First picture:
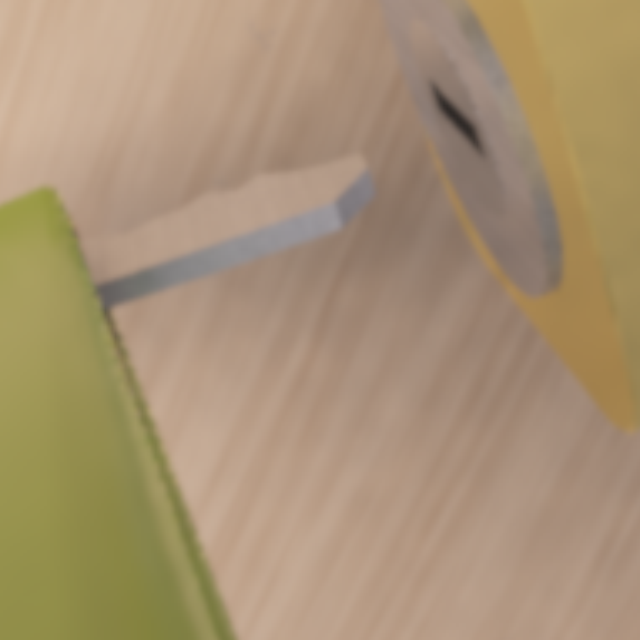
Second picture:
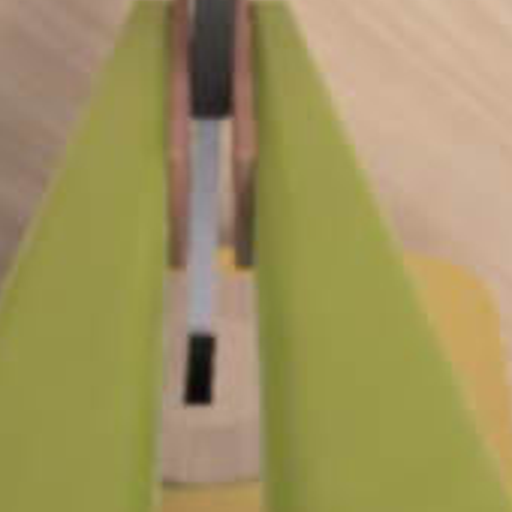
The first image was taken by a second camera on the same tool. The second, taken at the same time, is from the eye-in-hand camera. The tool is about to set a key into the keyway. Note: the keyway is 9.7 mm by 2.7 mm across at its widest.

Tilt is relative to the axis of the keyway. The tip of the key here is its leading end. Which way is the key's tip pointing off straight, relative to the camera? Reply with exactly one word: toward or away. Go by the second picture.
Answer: toward
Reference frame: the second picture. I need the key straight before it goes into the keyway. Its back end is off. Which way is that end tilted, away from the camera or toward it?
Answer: Away from the camera.
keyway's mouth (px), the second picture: (200, 369)
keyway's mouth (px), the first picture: (457, 117)
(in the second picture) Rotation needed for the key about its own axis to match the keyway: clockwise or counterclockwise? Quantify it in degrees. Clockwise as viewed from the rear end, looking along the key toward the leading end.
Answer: clockwise, 2.5°
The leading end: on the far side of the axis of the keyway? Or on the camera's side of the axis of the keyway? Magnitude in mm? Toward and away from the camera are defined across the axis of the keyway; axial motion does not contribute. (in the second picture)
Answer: camera's side, 2.2 mm
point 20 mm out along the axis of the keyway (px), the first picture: (196, 234)
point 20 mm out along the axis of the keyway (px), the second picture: (199, 194)
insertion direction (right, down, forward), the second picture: [0.00, 0.87, 0.49]
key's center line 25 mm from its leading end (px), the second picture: (210, 64)
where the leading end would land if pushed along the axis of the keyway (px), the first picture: (467, 127)
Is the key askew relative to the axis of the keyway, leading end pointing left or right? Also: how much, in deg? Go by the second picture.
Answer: left, 2.2°
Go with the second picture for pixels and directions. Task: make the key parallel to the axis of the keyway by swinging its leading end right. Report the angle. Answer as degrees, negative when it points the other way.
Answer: 2.2
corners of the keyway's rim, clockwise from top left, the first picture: (428, 77), (476, 125), (486, 160), (439, 109)
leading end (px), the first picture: (368, 173)
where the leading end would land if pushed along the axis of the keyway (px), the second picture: (199, 386)
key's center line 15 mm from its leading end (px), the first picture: (161, 246)
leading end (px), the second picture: (199, 323)
